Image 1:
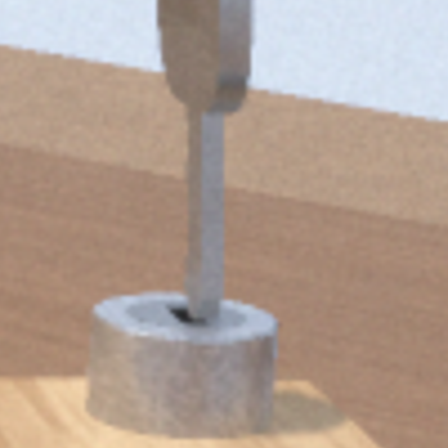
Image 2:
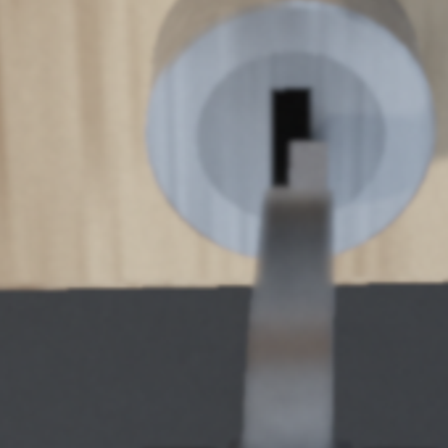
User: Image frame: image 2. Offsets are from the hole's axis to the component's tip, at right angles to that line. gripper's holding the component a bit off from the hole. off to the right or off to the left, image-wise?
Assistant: to the right
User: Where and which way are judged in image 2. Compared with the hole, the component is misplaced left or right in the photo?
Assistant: Right
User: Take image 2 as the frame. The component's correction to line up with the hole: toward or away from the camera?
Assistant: Toward
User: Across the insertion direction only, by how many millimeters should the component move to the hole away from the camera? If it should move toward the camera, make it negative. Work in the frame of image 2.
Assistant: -2.6 mm
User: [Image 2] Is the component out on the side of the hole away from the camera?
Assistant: Yes
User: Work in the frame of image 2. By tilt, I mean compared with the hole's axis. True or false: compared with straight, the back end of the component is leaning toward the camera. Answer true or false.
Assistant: true
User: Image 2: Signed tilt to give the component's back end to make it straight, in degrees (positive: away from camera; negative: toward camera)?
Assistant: +2.4°
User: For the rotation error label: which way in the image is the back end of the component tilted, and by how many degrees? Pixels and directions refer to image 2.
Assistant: Left, 3.6°
